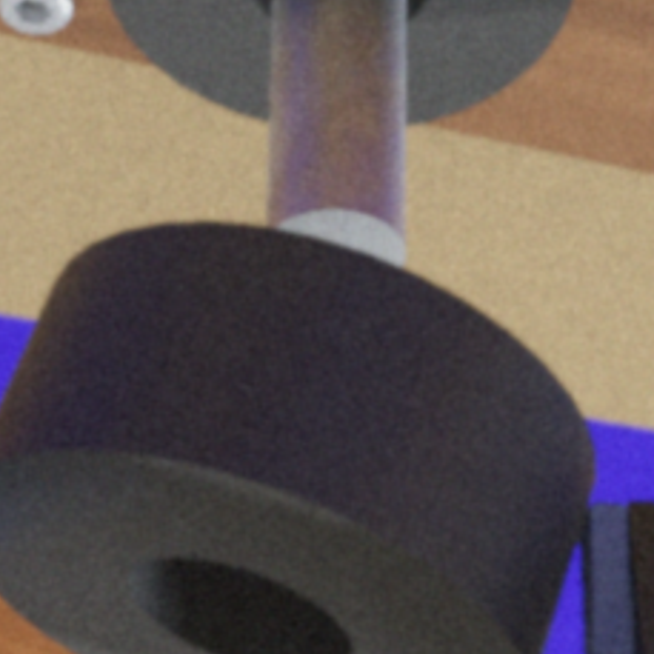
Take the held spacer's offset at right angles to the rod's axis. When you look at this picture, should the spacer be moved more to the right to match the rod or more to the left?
right
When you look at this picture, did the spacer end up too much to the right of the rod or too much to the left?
left
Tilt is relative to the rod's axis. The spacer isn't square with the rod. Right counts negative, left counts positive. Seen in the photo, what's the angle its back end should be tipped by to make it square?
-17°
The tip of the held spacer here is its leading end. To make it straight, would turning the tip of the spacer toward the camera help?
No
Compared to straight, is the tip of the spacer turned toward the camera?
Yes
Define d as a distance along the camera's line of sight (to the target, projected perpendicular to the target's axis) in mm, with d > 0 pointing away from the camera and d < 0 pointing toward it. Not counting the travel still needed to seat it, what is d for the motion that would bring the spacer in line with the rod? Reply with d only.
7.1
